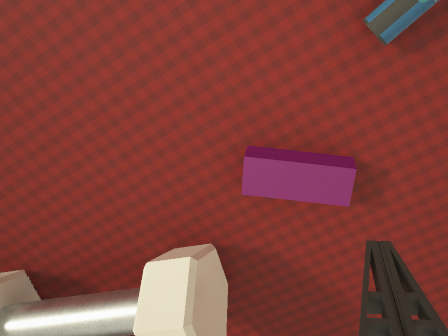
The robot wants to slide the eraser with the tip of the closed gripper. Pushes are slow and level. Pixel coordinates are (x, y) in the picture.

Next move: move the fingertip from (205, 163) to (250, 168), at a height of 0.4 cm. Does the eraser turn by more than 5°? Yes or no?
No
